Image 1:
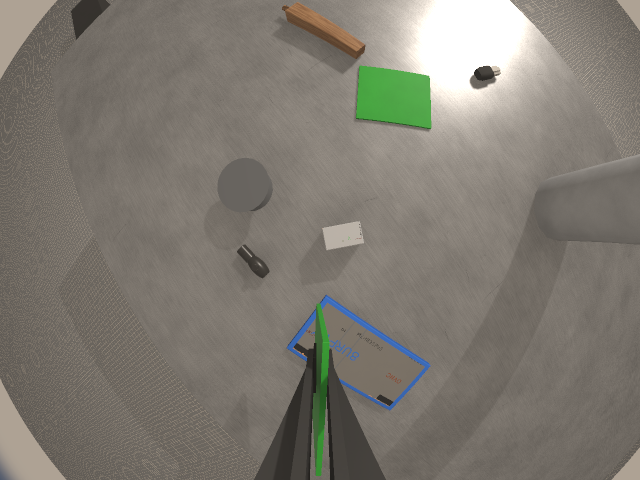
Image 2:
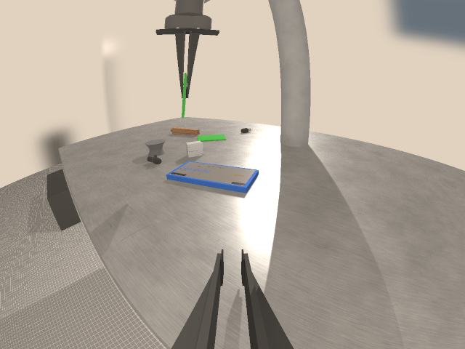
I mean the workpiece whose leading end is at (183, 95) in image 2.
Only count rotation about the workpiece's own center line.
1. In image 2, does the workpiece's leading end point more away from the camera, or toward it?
Toward

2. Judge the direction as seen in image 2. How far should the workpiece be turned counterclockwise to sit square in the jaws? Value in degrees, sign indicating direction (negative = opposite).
+3

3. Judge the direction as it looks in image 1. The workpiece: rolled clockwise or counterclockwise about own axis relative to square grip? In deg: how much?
Counterclockwise, 3 degrees

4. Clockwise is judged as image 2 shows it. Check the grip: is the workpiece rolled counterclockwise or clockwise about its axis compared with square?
Clockwise
